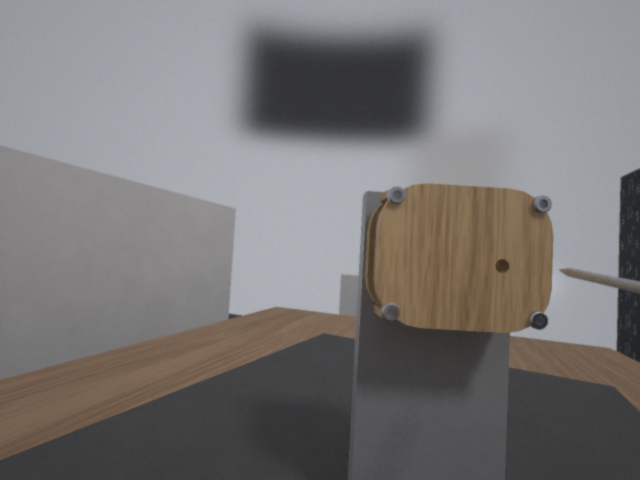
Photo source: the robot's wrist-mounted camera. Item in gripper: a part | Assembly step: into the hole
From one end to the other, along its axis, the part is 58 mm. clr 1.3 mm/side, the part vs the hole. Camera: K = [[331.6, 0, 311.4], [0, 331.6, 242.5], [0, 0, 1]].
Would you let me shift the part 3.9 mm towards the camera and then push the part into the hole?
No. Swing the part's rear end 7° up in the image, pivoting on its tip. Then make that move, and push it straight in.
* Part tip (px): (559,269)
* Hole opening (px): (502,266)
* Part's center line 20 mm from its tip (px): (619,283)
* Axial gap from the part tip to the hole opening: 23.3 mm
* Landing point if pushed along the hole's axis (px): (512,267)
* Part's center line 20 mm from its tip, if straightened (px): (620,273)
